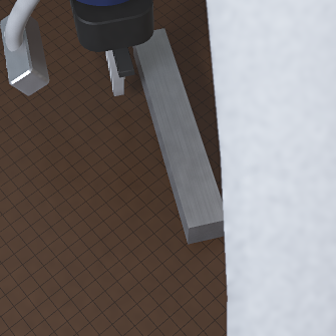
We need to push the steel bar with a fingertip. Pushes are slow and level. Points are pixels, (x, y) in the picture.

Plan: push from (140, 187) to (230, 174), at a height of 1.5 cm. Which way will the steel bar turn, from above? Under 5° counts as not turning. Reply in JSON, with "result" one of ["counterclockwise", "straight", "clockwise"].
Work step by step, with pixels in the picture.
In the picture, it goes mostly right.
The center of mass is at (175, 127).
The push's line passes below the center of mass.
Pushing right, below the center of mass, turns it counterclockwise.
Answer: {"result": "counterclockwise"}
